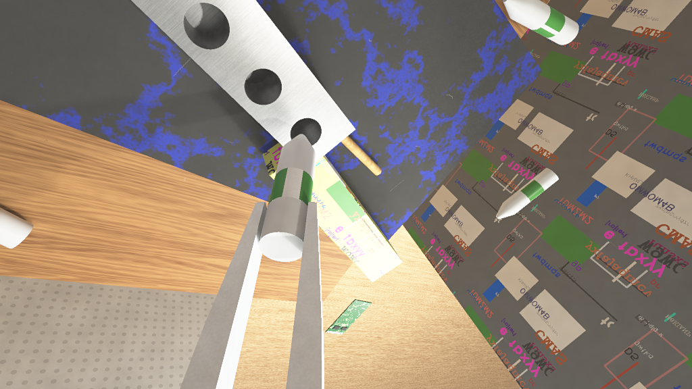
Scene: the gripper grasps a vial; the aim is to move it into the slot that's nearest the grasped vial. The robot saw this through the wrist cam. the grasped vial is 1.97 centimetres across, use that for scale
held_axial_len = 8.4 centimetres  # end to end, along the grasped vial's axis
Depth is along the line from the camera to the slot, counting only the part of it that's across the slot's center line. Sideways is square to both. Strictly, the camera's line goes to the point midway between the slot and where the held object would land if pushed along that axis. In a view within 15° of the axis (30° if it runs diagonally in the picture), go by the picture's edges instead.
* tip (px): (301, 137)
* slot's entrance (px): (306, 133)
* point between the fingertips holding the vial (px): (288, 210)
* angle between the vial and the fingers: 0°
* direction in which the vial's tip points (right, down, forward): [0.00, -0.68, 0.74]
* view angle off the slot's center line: 30°
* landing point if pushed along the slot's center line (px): (296, 128)
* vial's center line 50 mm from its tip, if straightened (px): (327, 183)
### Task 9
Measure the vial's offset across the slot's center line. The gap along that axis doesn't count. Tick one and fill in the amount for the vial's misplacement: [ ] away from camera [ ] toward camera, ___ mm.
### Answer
Toward camera, 6.4 mm
